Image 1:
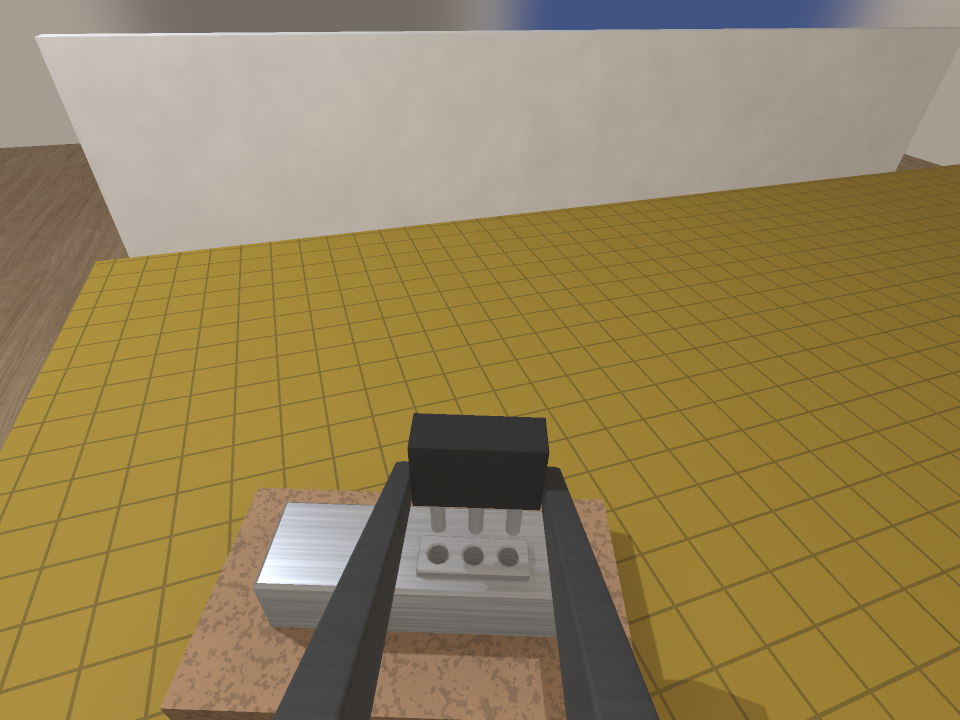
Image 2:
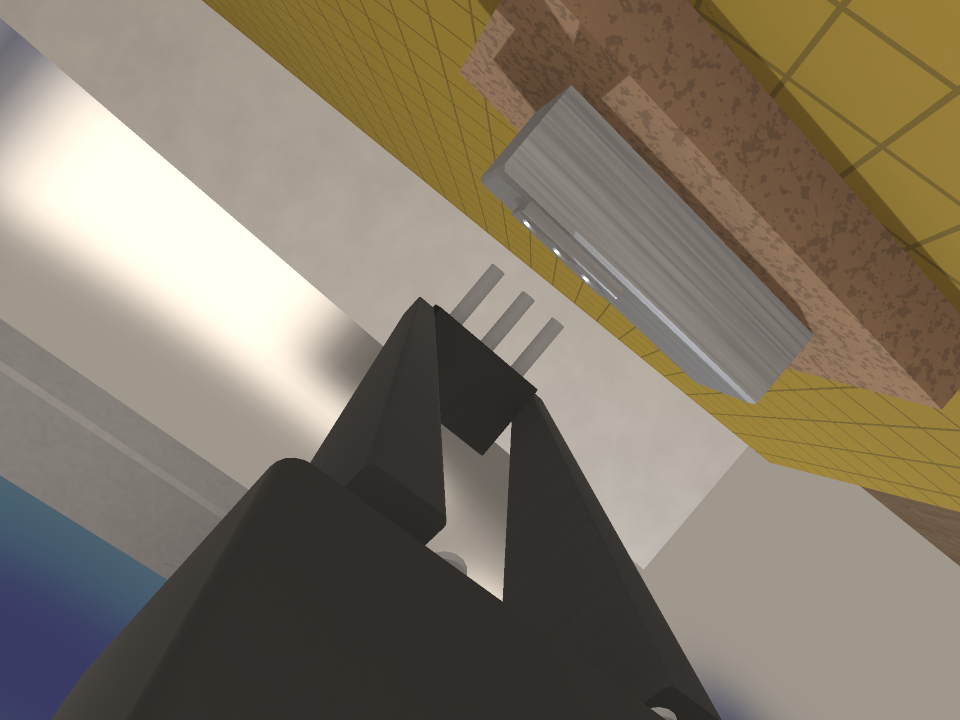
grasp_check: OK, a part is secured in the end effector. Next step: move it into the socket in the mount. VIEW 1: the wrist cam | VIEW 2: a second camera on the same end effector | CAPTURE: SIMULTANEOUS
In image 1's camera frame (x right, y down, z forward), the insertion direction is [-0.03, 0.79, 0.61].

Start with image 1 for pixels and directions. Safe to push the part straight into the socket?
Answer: Yes. It's lined up and straight, so push it straight in.
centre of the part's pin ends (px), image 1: (475, 527)
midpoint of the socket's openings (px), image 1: (473, 554)
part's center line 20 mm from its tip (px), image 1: (477, 488)
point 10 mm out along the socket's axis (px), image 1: (474, 537)
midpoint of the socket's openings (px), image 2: (563, 256)
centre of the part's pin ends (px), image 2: (528, 296)
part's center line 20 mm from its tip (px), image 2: (484, 348)
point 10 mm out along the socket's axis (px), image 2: (541, 282)
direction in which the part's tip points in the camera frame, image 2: [0.64, -0.76, 0.00]
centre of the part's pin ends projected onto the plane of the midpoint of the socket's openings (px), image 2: (562, 255)
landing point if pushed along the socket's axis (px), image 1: (474, 554)
